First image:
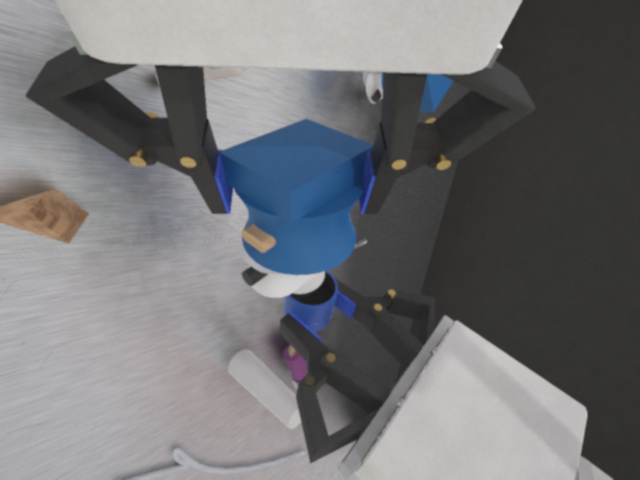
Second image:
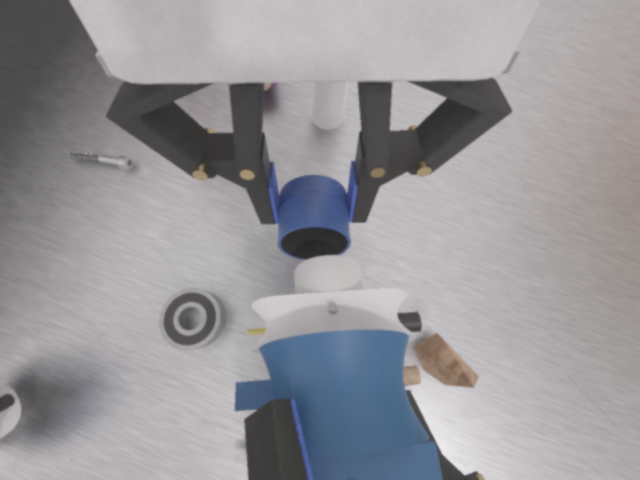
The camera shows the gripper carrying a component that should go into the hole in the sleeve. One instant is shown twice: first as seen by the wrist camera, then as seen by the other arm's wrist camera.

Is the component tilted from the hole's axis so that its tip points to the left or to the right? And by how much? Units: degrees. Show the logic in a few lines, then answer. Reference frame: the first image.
Tip at (299, 275)
50 mm back along its center line: (299, 195)
If it were straight, that would be at (307, 195)
The difference has a component of 7.3 px to the left
At about 2.37 px/mm, that's 7.3 / 2.37 = 3.1 mm
Its back end leans asin(3.1 / 50) = 4° that way, so its tip points to the right
Answer: Right, 4°
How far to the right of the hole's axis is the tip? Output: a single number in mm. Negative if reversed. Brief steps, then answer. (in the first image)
Tip at (299, 275), hole at (311, 285)
Gap along the axis ≈ 8.1 mm
Pushed straight in, it lands at (298, 285)
Its miss has a component of 12.6 px to the left
Scale that way ≈ 1.83 px/mm
Offset = 12.6 / 1.83 = 6.9 mm
Answer: -6.9
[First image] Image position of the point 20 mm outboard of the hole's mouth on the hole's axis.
(315, 259)
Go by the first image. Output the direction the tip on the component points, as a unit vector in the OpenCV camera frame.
[-0.04, 0.74, 0.67]
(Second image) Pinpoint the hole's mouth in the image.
(314, 244)
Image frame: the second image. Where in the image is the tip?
(327, 268)
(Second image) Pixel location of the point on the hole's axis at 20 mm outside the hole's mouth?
(315, 292)
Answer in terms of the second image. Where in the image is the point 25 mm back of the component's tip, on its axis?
(332, 332)
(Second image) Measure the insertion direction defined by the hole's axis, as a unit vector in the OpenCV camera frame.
[-0.03, -0.87, 0.49]
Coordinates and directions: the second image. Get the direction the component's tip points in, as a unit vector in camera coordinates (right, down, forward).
[-0.07, -0.89, 0.45]
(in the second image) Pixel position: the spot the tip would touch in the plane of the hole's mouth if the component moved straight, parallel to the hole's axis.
(326, 250)
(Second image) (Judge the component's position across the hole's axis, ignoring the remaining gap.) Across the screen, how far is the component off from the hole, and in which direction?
4.8 mm to the right
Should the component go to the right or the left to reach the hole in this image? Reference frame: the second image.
The left
